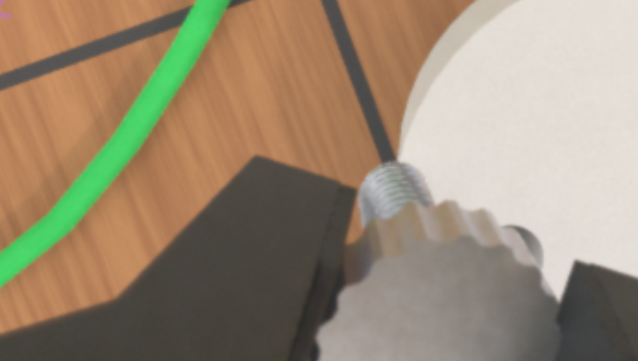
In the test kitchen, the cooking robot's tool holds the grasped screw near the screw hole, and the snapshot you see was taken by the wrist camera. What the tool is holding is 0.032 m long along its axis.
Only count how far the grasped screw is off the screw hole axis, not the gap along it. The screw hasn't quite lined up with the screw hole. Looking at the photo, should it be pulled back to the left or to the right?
It should be pulled back to the right.

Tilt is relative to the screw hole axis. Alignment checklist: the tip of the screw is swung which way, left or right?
left

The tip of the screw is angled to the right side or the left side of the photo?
It is angled to the left side.

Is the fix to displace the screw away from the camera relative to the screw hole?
Yes

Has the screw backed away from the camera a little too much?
No

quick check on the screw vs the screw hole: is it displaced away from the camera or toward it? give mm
toward the camera, 16.8 mm

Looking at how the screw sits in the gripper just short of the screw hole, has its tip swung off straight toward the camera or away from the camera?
Its tip has swung 3° toward the camera.

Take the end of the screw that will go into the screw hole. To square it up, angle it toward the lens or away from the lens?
Away from the lens
